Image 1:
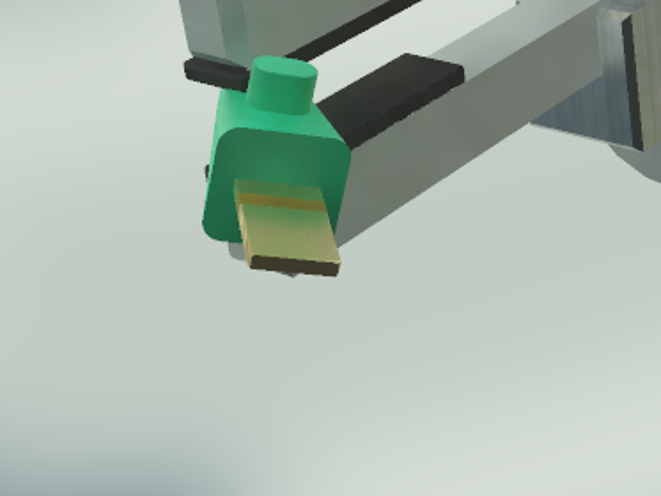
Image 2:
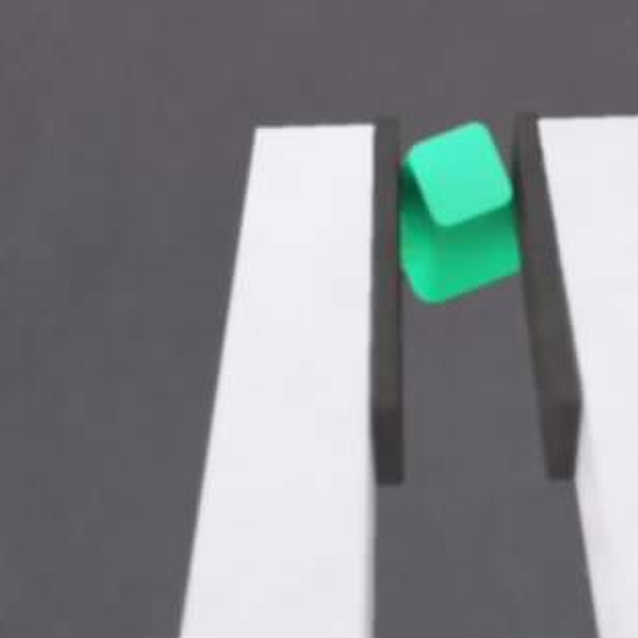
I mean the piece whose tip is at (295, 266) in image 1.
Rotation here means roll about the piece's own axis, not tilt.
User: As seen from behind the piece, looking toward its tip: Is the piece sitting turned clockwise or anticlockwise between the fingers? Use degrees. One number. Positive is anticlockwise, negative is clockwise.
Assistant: +20
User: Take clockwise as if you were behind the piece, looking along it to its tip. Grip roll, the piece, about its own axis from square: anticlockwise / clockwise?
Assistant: Anticlockwise
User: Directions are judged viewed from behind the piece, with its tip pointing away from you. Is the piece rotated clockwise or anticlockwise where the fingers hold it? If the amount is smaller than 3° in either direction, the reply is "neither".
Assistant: Anticlockwise
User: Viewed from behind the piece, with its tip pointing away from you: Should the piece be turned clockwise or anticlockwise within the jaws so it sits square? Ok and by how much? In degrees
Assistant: Clockwise, 20°
